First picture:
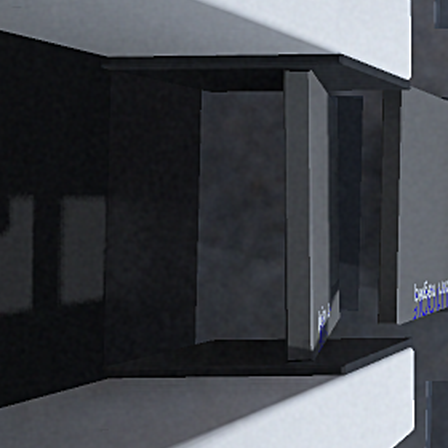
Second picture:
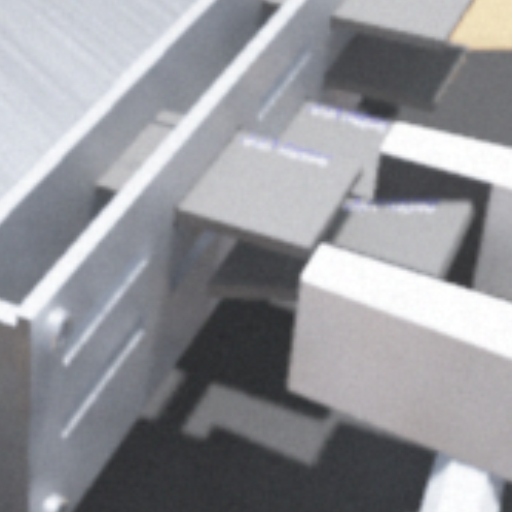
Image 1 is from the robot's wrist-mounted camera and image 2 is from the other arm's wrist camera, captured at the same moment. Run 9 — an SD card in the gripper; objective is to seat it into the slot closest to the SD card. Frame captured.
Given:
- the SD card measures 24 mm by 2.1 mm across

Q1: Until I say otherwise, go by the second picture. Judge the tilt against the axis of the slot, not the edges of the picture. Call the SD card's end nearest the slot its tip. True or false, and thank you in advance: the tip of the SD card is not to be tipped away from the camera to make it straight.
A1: True

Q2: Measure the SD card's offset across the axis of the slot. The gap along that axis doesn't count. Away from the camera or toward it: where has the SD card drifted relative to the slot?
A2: Away from it

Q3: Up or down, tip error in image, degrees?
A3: Down 14°

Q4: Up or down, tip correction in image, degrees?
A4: Up 14°

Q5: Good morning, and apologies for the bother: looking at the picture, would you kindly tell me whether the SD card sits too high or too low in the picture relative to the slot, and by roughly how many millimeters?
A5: Too high, by 1 mm

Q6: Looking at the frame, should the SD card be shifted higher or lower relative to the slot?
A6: Lower

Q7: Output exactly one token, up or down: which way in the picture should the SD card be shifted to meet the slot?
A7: down

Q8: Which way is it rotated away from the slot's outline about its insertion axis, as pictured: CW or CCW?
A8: CCW

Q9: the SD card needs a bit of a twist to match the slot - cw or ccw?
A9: cw

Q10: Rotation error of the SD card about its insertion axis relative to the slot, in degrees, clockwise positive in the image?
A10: -2
